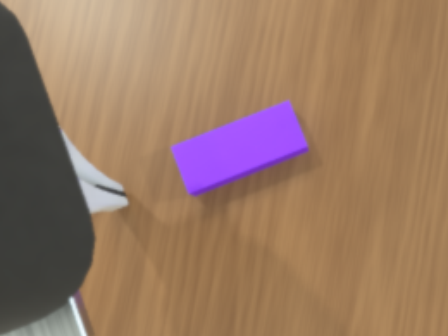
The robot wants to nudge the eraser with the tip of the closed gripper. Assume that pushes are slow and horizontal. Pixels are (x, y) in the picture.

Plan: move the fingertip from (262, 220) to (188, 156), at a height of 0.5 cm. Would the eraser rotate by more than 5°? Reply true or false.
true
